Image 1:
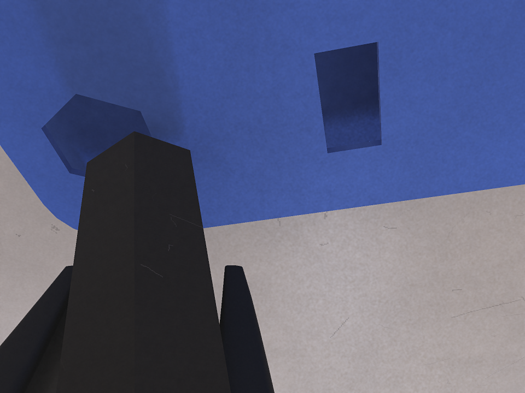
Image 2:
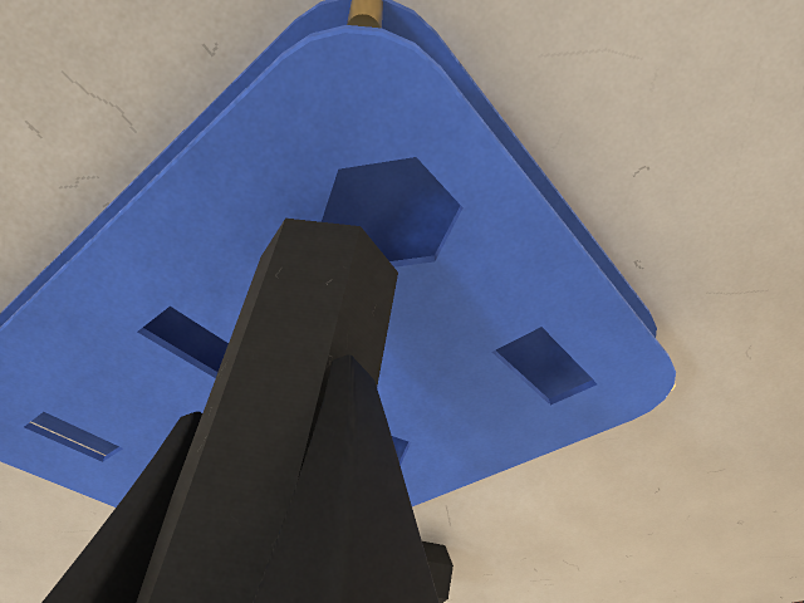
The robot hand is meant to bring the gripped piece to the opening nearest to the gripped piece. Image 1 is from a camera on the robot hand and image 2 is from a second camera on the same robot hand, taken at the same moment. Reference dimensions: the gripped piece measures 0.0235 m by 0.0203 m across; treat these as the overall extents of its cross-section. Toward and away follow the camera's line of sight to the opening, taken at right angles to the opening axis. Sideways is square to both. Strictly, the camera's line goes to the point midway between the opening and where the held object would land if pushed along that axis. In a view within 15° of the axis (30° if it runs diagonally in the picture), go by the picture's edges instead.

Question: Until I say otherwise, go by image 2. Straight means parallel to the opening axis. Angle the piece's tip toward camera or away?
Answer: away

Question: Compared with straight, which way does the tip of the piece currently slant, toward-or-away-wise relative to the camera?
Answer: Toward the camera

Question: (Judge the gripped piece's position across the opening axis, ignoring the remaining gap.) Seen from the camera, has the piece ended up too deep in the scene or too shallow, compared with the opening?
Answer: Too deep

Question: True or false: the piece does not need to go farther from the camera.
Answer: True

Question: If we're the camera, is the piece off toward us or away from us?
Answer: away from us

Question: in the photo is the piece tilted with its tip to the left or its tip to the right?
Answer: right

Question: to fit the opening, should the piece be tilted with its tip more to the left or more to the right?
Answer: left

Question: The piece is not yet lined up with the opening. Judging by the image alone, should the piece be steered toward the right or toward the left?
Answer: Toward the right

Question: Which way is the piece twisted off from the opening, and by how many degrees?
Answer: Clockwise, 11°

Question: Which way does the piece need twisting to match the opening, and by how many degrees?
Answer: Counterclockwise, 11°
